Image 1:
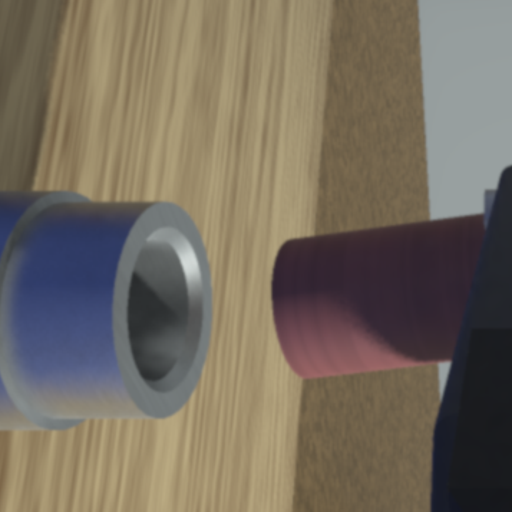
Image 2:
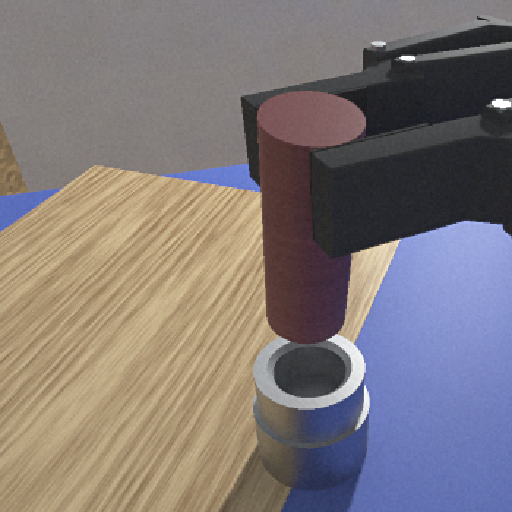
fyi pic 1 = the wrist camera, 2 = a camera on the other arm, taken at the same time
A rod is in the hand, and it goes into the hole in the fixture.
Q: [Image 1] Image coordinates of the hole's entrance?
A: (168, 309)
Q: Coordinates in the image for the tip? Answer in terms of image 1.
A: (301, 308)
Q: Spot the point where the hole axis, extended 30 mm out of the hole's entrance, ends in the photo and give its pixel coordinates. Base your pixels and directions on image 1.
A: (336, 309)
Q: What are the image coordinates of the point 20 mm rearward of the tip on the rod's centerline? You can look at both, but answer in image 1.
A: (410, 294)
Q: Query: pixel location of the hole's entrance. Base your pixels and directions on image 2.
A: (309, 366)
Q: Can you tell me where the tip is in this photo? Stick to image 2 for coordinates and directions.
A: (306, 314)
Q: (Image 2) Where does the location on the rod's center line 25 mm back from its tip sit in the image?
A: (308, 254)
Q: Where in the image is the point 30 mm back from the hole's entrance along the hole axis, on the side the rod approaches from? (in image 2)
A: (305, 298)
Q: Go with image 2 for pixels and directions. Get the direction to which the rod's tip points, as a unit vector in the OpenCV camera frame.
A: [-0.10, 0.64, 0.76]
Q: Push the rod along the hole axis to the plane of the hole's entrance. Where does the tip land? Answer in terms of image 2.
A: (309, 367)
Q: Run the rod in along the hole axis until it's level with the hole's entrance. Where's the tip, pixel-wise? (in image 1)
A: (169, 308)
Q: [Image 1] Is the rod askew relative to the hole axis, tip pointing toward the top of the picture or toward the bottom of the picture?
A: down
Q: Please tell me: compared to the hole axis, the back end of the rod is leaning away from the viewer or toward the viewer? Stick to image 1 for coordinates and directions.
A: toward
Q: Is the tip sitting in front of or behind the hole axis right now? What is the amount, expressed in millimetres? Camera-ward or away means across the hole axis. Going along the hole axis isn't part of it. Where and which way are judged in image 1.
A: 0 mm
